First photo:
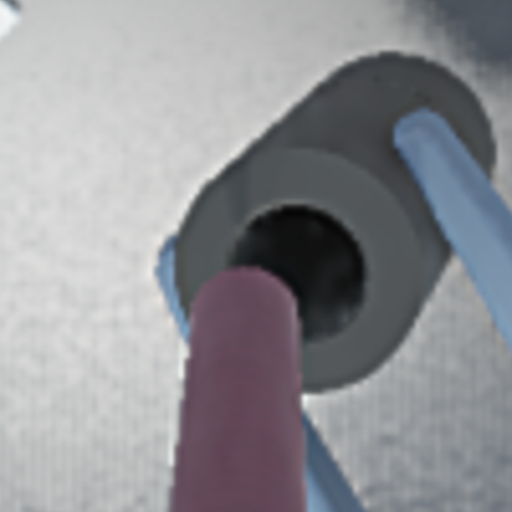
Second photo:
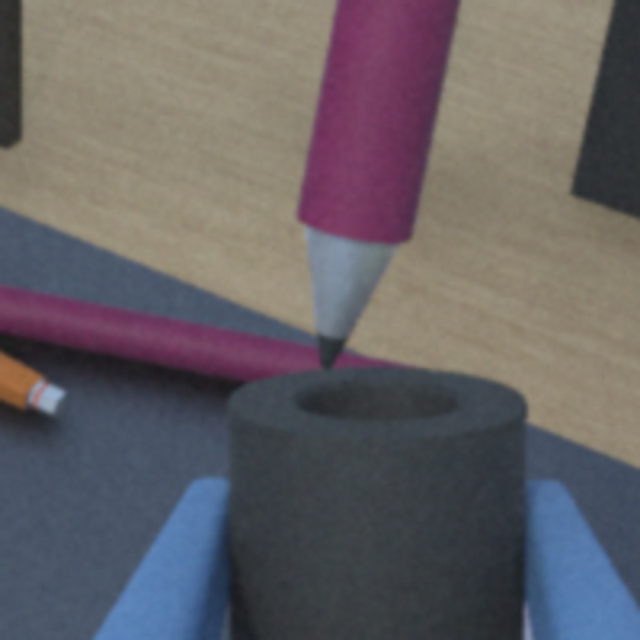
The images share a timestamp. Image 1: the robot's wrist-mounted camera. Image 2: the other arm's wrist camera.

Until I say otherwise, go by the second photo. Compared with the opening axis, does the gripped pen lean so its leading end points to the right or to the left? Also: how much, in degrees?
11° left

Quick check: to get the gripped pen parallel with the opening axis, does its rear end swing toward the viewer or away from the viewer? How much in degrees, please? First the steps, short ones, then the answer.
If it were straight, the gripped pen would be seen about 77° from end-on
It's seen about 71° from end-on
Its rear end leans 77 - 71 = 6° toward the viewer, so its leading end points away from the viewer
Answer: 6° away

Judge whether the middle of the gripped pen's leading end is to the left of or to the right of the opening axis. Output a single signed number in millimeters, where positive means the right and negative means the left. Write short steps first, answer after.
Leading end at (326, 367), opening at (378, 398)
Gap along the axis ≈ 2.6 mm
Pushed straight in, it lands at (326, 394)
Its miss has a component of 52.0 px to the left
Scale that way ≈ 10.83 px/mm
Offset = 52.0 / 10.83 = 4.8 mm
Answer: -4.8
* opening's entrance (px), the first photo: (296, 272)
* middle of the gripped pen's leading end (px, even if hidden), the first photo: (245, 284)
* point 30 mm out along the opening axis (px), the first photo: (232, 351)
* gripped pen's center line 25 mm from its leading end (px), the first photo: (243, 351)
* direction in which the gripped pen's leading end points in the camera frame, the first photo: [0.00, -0.25, 0.97]
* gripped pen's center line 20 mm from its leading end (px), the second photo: (367, 158)
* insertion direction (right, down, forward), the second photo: [-0.01, 1.00, 0.08]
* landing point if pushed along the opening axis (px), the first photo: (250, 278)
